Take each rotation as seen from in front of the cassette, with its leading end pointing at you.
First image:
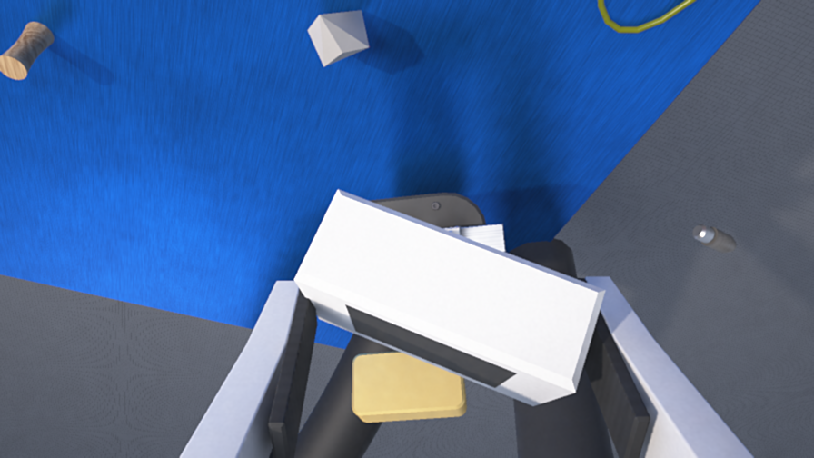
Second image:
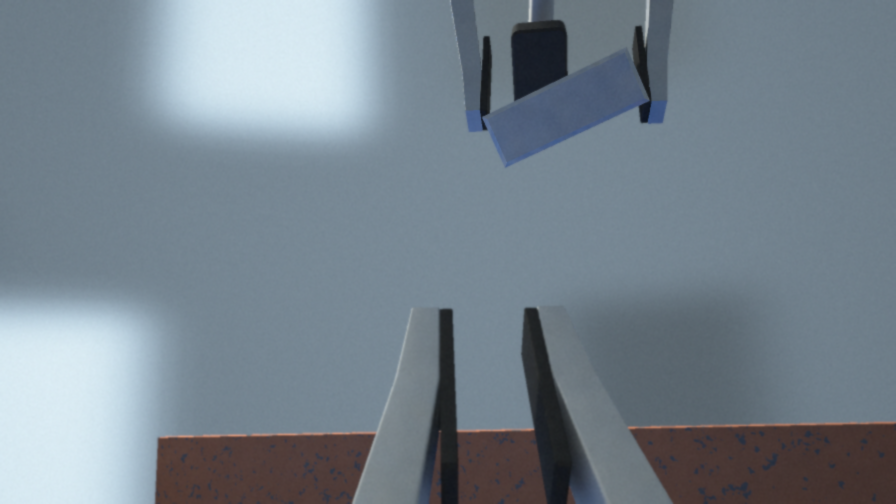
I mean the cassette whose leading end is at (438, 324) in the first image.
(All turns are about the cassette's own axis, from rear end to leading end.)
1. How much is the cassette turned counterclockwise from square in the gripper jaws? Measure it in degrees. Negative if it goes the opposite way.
23

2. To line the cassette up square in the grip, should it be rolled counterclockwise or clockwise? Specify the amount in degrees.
clockwise, 23 deg
